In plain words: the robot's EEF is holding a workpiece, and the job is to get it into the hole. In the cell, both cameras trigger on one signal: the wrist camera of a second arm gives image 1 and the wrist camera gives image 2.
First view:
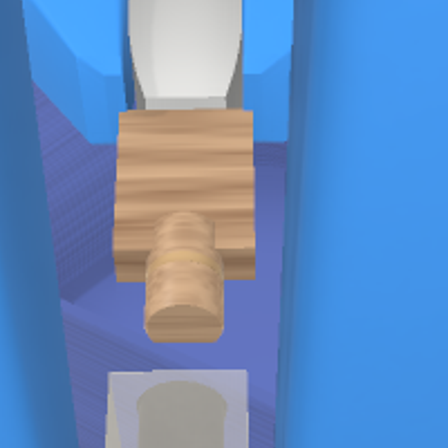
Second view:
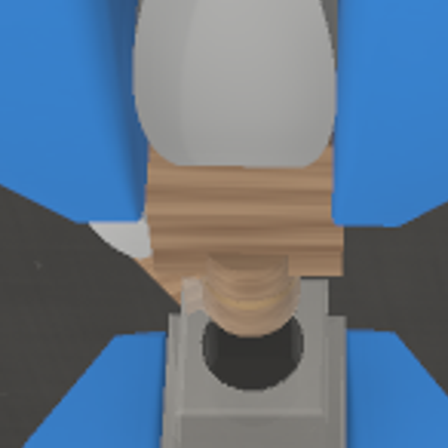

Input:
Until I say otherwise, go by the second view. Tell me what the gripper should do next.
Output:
It's lined up and straight, so slide it straight in.
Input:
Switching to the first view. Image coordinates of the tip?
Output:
(184, 329)
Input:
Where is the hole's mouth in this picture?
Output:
(181, 408)
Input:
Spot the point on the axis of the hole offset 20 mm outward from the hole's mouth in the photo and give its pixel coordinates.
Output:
(186, 221)
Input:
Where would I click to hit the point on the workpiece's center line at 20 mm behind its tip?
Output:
(186, 154)
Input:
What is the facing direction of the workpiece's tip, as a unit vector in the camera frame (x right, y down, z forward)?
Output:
[0.01, 0.87, -0.49]
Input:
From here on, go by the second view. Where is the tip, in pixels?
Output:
(251, 294)
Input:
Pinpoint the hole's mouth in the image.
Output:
(252, 343)
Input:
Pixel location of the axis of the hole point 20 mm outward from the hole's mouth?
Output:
(248, 209)
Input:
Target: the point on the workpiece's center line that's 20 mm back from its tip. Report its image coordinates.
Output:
(244, 145)
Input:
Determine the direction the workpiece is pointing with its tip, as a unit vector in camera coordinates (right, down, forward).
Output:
[-0.05, 0.56, 0.83]
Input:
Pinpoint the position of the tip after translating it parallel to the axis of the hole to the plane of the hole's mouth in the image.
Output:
(253, 343)
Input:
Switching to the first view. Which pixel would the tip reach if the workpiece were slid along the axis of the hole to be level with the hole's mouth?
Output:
(182, 408)
